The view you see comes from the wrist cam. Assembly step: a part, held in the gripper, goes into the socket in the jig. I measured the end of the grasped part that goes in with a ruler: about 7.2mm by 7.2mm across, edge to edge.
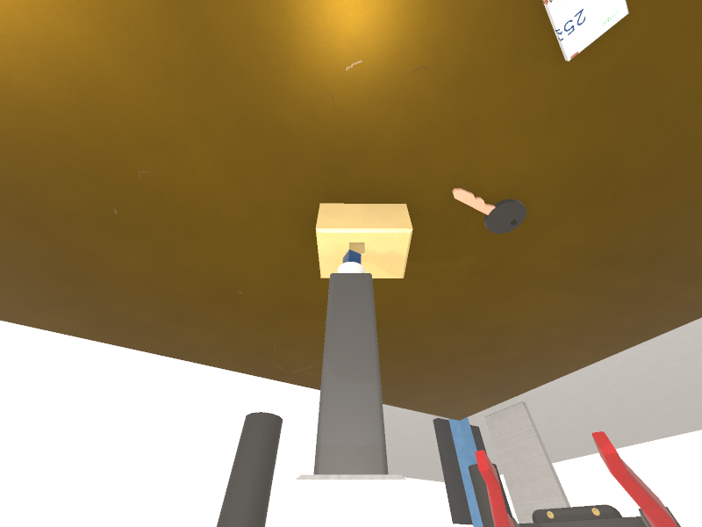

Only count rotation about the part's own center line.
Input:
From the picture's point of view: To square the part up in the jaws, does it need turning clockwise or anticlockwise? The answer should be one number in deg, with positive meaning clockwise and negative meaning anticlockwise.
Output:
-28.0

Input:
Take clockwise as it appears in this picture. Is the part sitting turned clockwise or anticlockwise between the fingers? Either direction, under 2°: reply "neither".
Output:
Clockwise

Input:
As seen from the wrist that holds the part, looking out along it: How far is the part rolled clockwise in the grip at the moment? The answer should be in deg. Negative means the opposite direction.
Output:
28.0

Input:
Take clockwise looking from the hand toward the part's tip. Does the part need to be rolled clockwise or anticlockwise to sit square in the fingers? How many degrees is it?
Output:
28.0° anticlockwise
